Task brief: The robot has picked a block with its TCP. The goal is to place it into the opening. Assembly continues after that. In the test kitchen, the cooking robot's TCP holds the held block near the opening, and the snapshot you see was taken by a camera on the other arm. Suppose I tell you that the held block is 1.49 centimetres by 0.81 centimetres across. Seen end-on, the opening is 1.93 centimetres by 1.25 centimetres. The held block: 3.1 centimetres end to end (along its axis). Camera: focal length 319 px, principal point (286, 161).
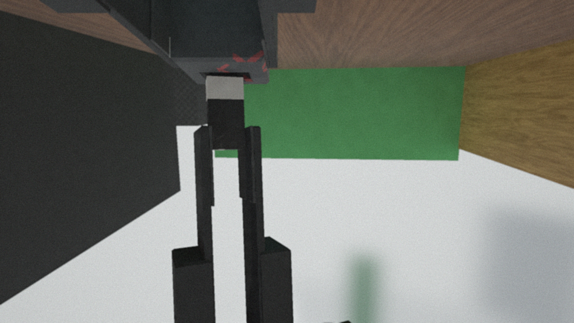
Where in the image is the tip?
(224, 77)
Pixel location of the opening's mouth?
(227, 77)
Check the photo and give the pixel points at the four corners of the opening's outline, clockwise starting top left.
(201, 72), (247, 72), (251, 81), (208, 81)
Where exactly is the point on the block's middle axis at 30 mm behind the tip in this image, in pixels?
(226, 147)
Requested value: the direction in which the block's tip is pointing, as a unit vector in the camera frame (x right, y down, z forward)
[-0.04, -1.00, -0.01]
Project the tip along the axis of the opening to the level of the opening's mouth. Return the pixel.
(224, 75)
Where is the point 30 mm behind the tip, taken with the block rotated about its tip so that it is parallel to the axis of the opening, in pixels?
(223, 147)
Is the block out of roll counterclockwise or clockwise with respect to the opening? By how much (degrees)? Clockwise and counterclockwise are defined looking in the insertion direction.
Clockwise, 18 deg
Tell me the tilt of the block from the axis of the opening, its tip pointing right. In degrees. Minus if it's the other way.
-2
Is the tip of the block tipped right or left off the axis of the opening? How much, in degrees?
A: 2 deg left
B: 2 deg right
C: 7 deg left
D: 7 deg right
A
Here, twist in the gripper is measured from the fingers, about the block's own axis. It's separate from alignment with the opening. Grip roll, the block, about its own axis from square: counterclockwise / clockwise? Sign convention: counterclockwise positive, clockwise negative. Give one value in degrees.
+5
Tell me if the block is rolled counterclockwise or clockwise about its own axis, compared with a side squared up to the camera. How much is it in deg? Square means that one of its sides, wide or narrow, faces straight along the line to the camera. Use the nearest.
Clockwise, 7 deg
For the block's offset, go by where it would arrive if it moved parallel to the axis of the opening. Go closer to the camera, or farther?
Farther.
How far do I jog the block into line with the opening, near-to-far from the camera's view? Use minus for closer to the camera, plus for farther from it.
+2.5 mm
